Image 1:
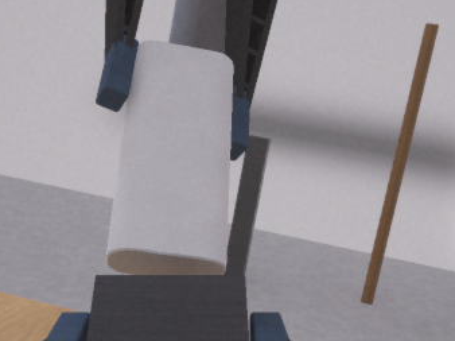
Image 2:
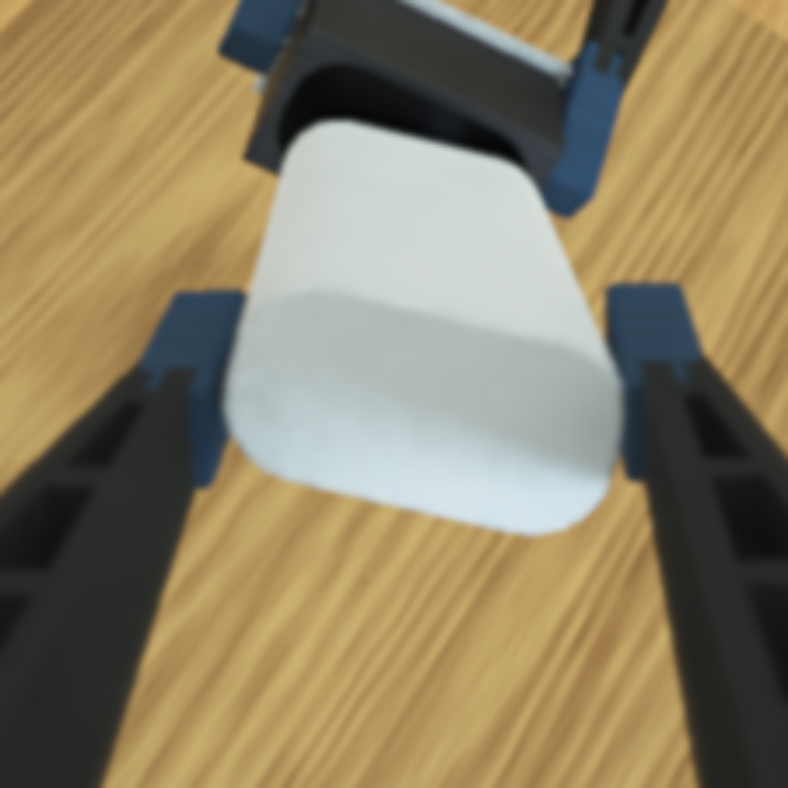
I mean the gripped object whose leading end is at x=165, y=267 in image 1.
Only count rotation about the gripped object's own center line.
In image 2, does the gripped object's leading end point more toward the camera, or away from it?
Away
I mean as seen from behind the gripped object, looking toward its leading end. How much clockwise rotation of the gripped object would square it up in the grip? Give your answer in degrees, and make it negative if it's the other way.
-16.4
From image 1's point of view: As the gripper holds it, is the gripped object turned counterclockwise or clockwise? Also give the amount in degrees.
Counterclockwise, 16.4 deg
